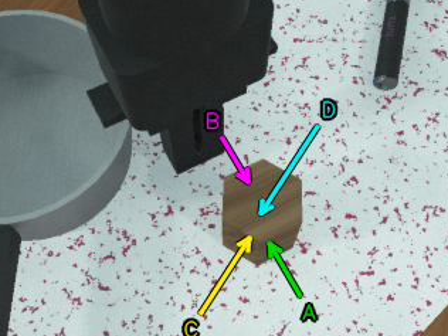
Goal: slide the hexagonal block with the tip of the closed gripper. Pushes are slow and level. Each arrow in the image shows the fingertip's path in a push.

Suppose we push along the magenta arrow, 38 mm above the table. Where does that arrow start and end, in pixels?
From [222, 137] to [248, 181]

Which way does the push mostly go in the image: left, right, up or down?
down

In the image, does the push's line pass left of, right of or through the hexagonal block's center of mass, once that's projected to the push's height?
Through it

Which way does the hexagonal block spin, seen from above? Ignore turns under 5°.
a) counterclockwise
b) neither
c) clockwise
b
